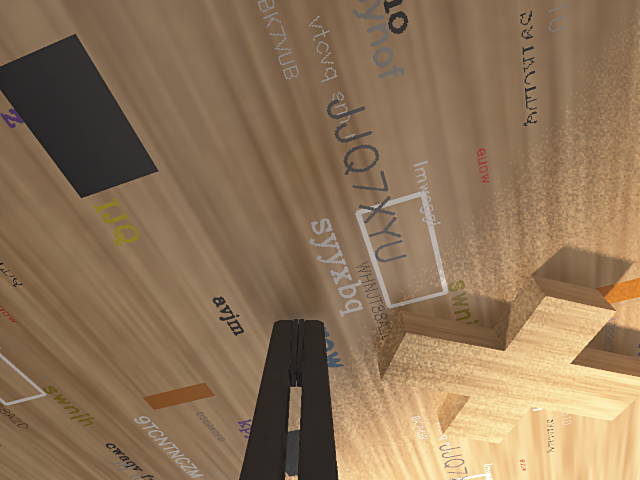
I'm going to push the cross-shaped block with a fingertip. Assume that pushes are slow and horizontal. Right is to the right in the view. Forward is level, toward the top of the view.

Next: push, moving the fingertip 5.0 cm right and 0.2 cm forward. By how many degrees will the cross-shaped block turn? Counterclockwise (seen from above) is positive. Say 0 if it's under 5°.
-11
